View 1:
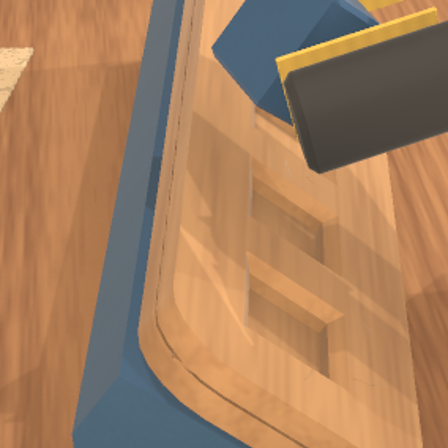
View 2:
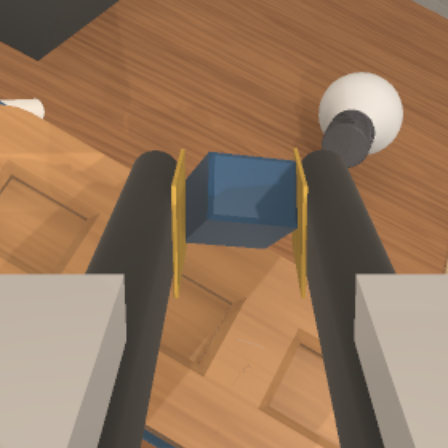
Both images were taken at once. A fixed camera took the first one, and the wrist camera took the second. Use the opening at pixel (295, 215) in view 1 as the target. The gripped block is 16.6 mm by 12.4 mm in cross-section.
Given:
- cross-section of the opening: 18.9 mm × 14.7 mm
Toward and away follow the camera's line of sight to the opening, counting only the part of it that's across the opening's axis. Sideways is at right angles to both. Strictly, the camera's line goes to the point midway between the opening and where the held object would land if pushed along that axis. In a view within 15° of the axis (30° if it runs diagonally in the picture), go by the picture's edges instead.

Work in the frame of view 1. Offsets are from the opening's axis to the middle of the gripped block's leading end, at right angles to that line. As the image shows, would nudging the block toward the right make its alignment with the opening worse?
No

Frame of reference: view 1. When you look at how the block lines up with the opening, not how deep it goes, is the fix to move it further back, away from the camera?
Yes

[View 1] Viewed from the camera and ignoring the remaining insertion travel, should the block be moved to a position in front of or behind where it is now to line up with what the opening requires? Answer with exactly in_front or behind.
behind

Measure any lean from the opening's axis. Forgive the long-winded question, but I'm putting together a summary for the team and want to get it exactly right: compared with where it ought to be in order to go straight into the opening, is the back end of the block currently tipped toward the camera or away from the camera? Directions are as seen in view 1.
Away

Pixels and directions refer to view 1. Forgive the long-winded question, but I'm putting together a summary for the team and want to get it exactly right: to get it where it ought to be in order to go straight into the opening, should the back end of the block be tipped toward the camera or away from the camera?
Toward
